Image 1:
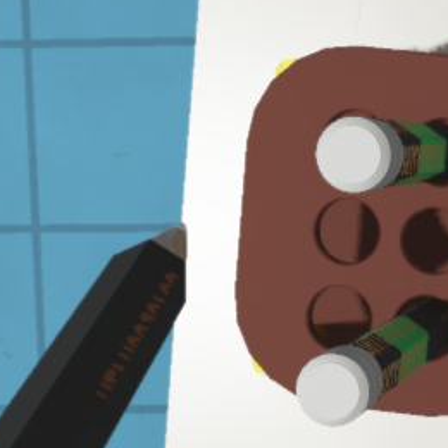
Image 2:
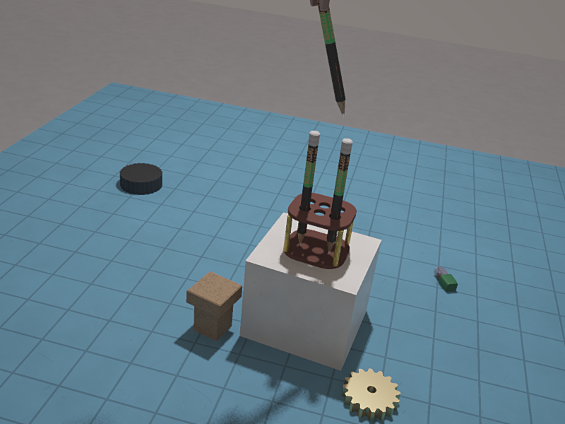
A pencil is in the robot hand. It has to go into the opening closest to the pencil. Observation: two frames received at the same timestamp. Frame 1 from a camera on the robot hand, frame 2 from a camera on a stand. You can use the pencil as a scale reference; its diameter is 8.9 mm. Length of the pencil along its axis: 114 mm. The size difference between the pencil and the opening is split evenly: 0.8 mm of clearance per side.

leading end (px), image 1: (183, 226)
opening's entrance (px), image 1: (347, 231)
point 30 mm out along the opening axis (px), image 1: (305, 241)
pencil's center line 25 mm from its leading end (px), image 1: (127, 314)
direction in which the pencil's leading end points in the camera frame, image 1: [0.03, -0.42, 0.91]
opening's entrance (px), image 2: (324, 205)
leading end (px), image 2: (343, 117)
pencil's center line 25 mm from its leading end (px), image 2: (338, 89)
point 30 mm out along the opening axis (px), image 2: (329, 175)
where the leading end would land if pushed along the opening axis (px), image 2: (330, 205)
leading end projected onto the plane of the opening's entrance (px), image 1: (338, 202)
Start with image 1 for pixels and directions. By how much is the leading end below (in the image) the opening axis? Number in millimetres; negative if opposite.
-4.7
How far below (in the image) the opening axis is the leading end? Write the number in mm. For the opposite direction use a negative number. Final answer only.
-4.7
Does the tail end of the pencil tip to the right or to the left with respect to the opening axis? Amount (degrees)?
2.8° right
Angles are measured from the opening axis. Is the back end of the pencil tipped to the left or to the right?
right
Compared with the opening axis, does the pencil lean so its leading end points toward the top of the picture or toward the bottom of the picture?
up
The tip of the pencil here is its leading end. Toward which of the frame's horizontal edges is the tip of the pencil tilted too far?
Toward the top edge
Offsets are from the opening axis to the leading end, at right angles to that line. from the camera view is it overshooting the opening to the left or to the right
to the left
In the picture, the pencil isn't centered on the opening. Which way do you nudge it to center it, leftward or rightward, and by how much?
Rightward, 1.3 mm
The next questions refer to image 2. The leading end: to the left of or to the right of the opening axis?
right
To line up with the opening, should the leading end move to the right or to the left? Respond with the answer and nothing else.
left
